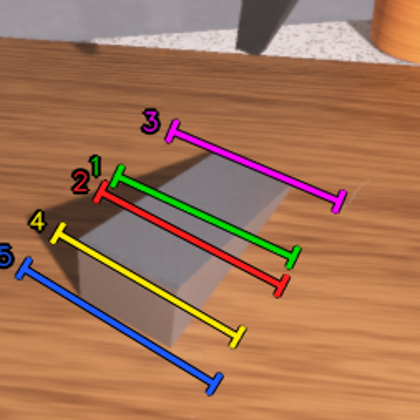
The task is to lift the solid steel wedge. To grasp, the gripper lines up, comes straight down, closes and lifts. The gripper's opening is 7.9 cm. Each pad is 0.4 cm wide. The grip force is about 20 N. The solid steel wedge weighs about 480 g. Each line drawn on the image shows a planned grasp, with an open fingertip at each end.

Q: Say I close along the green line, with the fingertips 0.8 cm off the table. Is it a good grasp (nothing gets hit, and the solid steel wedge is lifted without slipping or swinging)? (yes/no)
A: yes
